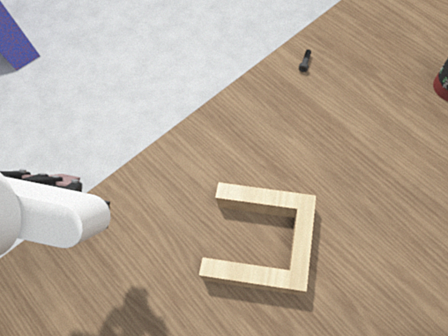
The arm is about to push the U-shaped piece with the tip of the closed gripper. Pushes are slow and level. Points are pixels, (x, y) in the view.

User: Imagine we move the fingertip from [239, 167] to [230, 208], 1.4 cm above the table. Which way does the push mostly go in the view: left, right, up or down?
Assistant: down

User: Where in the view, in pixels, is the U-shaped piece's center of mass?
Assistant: [269, 239]

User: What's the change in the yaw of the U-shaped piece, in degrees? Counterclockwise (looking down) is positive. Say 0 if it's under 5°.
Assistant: 20
